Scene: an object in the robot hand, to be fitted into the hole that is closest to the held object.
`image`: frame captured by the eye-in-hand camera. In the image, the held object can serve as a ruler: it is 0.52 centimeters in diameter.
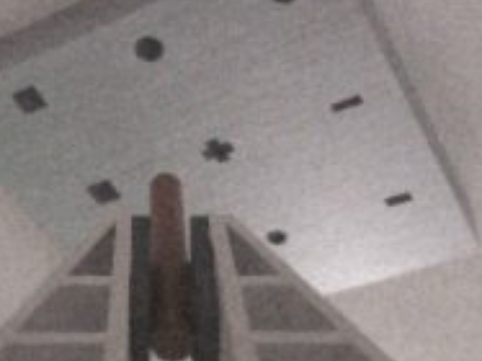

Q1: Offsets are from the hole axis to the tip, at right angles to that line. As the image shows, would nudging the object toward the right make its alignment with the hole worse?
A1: Yes
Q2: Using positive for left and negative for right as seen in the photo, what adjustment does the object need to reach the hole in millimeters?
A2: +6.4 mm
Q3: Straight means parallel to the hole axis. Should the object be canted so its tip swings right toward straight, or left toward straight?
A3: Right
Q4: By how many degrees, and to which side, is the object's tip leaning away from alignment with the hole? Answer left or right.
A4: 4 degrees, left
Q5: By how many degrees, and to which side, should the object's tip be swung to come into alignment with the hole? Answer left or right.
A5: 4 degrees, right
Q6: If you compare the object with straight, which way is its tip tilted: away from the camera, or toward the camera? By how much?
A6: Away from the camera, 20 degrees
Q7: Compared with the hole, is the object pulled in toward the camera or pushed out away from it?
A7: Pushed out
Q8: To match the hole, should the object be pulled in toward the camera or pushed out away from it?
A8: Pulled in
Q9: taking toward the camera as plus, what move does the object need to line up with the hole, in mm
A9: +4.6 mm
